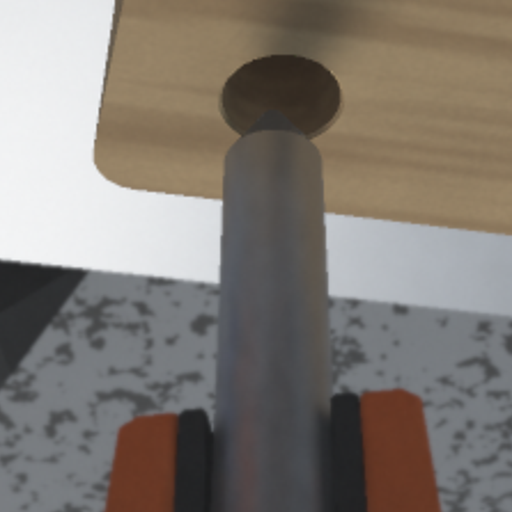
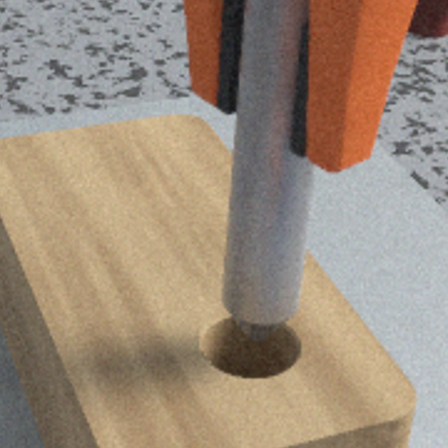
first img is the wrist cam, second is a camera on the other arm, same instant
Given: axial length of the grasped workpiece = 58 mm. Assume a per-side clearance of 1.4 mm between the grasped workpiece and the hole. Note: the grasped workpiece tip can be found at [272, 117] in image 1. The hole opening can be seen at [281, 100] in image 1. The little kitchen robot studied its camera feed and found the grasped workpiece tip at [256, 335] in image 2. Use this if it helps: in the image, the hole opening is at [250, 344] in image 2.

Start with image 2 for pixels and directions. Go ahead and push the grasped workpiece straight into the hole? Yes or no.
Yes. It's lined up and straight, so slide it straight in.
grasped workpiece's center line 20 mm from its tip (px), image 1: [273, 298]
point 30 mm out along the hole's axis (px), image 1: [289, 387]
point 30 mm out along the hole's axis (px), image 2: [268, 141]
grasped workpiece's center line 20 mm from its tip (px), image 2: [270, 204]
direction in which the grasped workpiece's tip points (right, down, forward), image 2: [-0.05, 0.85, 0.53]
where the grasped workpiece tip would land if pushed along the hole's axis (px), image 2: [255, 347]
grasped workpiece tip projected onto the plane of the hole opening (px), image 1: [272, 102]
